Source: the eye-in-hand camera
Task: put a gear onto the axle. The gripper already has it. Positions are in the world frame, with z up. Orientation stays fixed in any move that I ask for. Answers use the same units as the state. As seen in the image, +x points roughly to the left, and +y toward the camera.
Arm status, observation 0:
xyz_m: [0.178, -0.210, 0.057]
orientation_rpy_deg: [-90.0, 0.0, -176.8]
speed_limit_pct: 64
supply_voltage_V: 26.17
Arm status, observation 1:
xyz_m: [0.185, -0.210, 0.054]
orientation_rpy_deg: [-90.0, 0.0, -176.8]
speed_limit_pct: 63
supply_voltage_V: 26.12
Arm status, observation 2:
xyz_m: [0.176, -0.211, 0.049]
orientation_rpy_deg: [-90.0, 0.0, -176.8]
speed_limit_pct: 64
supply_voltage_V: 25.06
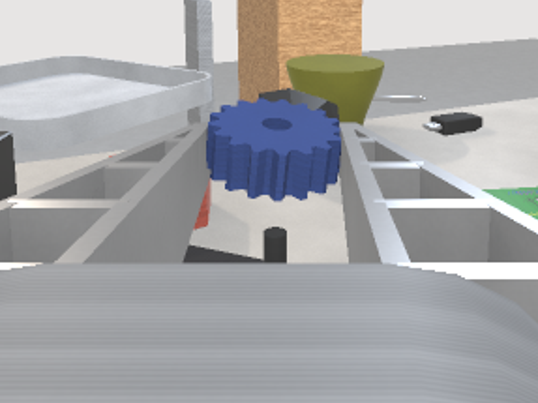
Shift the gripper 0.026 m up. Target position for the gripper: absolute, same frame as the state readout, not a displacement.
[0.176, -0.211, 0.075]
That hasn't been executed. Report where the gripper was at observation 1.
[0.185, -0.210, 0.054]
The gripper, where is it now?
[0.176, -0.211, 0.049]
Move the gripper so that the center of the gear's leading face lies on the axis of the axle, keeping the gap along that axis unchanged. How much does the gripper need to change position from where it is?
[0.000, -0.005, 0.000]
